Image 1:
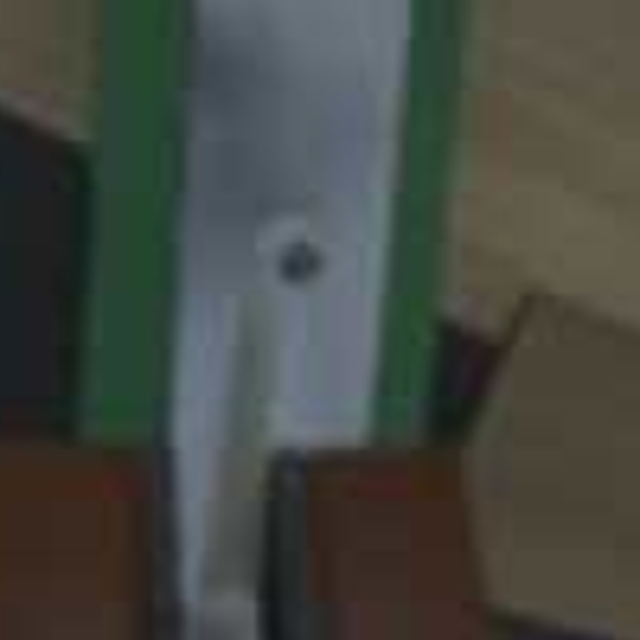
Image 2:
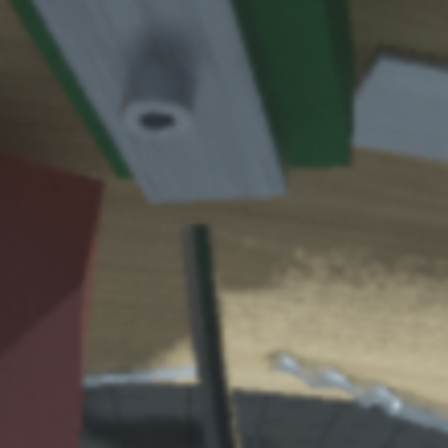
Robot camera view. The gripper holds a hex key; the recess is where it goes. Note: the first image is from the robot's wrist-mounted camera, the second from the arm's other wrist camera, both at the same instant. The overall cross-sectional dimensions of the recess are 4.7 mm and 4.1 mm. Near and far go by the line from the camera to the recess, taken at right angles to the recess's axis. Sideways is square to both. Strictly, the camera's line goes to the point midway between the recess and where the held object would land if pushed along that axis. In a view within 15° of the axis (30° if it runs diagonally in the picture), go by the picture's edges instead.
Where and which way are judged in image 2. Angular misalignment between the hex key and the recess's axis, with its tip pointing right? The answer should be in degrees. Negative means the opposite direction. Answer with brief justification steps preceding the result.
Tip at (195,228)
20 mm back along its center line: (214,390)
If it were straight, that would be at (184,391)
The difference has a component of 30.3 px right
At about 8.92 px/mm, that's 30.3 / 8.92 = 3.4 mm
Its back end leans asin(3.4 / 20) = 10° that way, so its tip points left
Answer: -10
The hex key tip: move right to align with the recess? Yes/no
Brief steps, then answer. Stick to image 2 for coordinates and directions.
Tip at (195,228), recess at (156,122)
Gap along the axis ≈ 14.0 mm
Pushed straight in, it lands at (205,127)
Its miss has a component of 48.8 px right
Scale that way ≈ 8.24 px/mm
Offset = 48.8 / 8.24 = 5.9 mm
Answer: no
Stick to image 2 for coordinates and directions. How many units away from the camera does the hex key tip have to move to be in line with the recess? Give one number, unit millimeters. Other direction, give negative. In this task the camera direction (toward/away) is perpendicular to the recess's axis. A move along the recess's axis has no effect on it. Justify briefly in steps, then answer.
Image 2: tip at (195,228), recess at (156,122)
Image 1: tip at (263,294), recess at (299,264)
Let g be the gap along the axis, d the offset away from image 2's camera, and s the offset to the right in image 2
s ≈ 5.9 mm
In image 2 it looks 12.1 mm out along the axis: 0.86 g + 0.51 d - 0.01 s = 12.1
In image 1 it looks 1.2 mm out along the axis: 0.37 g - 0.68 d - 0.63 s = 1.2
Solving: g = 13.9 mm, d = 0.3 mm
Answer: -0.3
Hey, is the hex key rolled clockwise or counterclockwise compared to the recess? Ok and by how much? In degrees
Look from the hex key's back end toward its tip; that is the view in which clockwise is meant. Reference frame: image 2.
Hard to tell from this view: somewhere between 17 deg clockwise and 22 deg counterclockwise. A closer look or another angle would help.
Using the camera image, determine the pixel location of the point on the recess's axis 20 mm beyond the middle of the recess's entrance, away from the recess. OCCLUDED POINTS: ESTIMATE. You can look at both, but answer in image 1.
(332,342)
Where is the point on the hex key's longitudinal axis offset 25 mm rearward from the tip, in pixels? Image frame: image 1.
(251,394)
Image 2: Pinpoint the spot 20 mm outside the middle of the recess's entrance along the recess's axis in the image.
(140,271)
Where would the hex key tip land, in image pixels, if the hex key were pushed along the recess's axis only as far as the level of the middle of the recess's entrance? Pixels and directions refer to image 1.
(245,243)
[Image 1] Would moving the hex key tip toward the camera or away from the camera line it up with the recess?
away
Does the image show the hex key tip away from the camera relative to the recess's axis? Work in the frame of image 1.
no
